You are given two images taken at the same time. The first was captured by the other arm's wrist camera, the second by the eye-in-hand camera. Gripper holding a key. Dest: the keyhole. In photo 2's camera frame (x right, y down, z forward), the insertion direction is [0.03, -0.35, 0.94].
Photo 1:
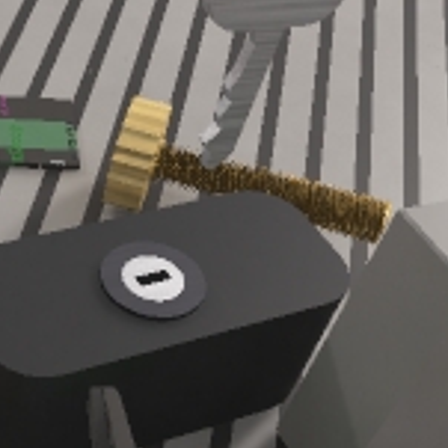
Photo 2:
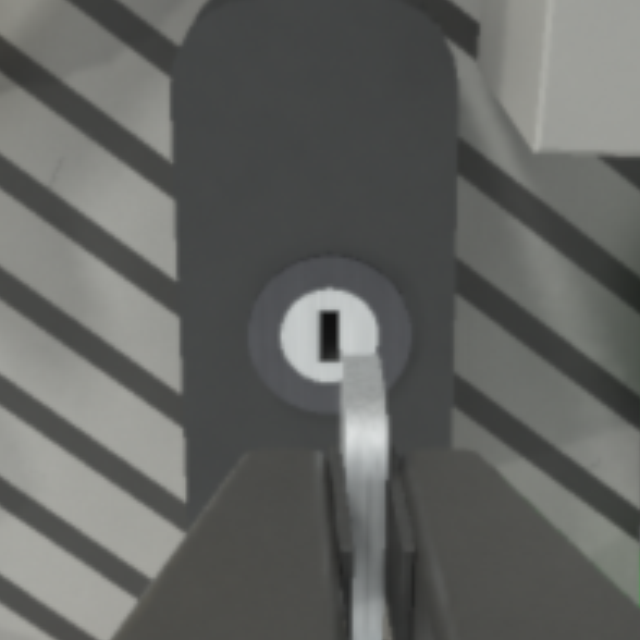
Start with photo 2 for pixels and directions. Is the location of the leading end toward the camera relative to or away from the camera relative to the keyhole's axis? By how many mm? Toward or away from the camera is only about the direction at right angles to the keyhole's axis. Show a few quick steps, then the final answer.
Photo 2: leading end at [351, 393], keyhole at [329, 336]
Photo 1: leading end at [207, 164], keyhole at [153, 278]
Let g be the gap along the axis, d the offset away from photo 2's camera, and s the offset to the right in photo 2
s ≈ 2.3 mm
In photo 2 it looks 6.7 mm out along the axis: 0.29 g + 0.96 d - 0.02 s = 6.7
In photo 1 it looks 21.9 mm out along the axis: 0.74 g - 0.46 d - 0.49 s = 21.9
Solving: g = 29.9 mm, d = -2.0 mm
So: 2.0 mm toward
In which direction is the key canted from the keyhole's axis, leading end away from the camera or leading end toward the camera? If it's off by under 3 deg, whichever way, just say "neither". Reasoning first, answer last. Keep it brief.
If it were straight, the key would be seen about 19° from end-on
It's seen about 15° from end-on
Its rear end leans 19 - 15 = 4° toward the camera, so its leading end points away from the camera
So: Away
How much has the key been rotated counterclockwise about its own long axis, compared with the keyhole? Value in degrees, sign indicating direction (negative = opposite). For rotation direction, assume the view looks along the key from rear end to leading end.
-1
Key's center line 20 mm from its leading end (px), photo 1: [248, 63]
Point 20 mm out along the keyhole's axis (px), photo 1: [177, 201]
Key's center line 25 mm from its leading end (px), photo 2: [356, 458]
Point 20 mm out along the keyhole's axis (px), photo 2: [331, 384]
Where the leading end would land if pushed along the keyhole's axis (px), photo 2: [346, 319]
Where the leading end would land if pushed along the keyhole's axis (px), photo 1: [168, 283]
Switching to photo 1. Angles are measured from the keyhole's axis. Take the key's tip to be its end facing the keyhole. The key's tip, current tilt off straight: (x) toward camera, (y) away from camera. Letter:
x
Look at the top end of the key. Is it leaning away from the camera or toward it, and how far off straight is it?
Away from the camera, 3 degrees
